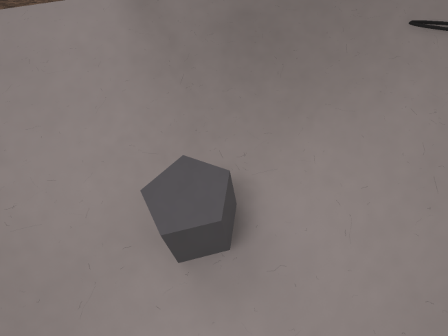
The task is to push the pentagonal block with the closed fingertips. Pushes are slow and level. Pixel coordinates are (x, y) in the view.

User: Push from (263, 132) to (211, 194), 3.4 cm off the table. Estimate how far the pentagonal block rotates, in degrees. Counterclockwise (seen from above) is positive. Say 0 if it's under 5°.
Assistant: -19
